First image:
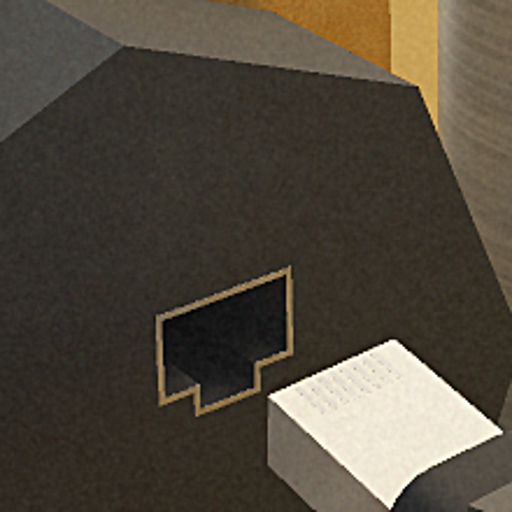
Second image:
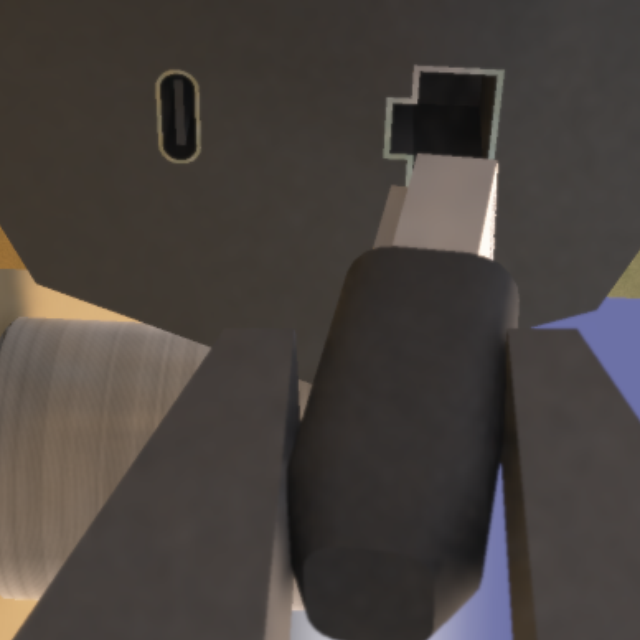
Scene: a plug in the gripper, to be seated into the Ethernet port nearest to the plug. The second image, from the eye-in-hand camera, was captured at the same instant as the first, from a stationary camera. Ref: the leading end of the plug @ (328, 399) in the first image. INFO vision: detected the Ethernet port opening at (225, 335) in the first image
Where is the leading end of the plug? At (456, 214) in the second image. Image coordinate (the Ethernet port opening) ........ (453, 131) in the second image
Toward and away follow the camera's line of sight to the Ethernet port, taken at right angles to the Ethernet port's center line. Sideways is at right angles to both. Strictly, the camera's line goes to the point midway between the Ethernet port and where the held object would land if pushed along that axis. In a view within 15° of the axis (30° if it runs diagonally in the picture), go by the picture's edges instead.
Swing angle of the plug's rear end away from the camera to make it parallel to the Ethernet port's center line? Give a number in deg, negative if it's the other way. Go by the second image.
1

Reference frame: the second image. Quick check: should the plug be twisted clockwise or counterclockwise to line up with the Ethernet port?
clockwise

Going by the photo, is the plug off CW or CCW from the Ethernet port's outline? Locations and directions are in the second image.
It's off 3° CCW.

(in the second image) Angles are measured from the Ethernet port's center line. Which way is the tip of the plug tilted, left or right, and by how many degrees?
Right, 9 degrees

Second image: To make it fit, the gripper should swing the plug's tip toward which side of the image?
Left

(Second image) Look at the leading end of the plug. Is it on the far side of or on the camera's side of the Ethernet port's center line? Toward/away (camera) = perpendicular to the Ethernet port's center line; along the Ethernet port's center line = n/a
Far side

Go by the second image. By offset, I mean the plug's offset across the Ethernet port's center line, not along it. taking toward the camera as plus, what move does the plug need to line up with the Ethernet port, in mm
+0.7 mm
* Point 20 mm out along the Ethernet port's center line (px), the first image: (387, 448)
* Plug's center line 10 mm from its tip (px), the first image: (413, 476)
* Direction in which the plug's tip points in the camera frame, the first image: [-0.52, -0.43, 0.74]
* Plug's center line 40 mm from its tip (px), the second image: (379, 552)
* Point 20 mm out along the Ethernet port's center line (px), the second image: (459, 261)
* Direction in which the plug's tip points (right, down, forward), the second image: [0.15, -0.63, 0.76]
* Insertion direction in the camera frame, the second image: [0.00, -0.65, 0.76]
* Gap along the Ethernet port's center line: 12.2 mm
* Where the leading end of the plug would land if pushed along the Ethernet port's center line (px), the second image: (452, 138)
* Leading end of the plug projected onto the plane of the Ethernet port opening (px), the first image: (232, 333)

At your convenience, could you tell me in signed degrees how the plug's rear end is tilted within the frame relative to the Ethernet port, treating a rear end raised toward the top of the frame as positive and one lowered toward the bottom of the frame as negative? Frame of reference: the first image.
-6°

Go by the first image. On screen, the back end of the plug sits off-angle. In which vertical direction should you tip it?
Up

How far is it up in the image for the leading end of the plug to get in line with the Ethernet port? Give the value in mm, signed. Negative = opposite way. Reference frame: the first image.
-0.5
